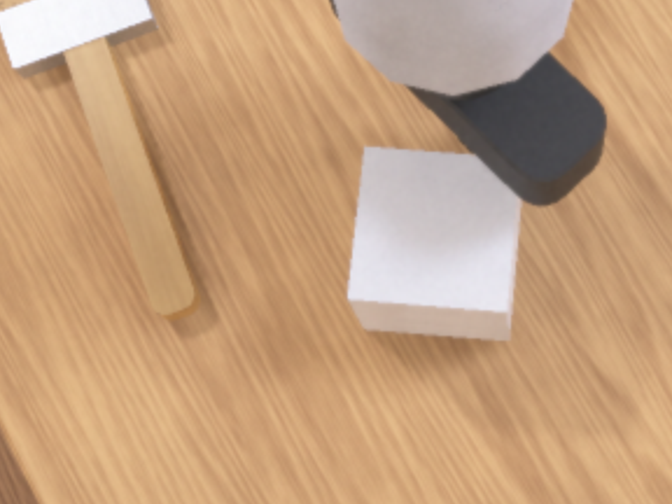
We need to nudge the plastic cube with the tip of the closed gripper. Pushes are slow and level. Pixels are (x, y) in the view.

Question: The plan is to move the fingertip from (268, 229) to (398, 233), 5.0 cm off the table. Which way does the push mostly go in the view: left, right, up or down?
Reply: right

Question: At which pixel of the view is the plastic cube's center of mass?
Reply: (439, 247)

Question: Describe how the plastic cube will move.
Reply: It slides along with almost no turn.
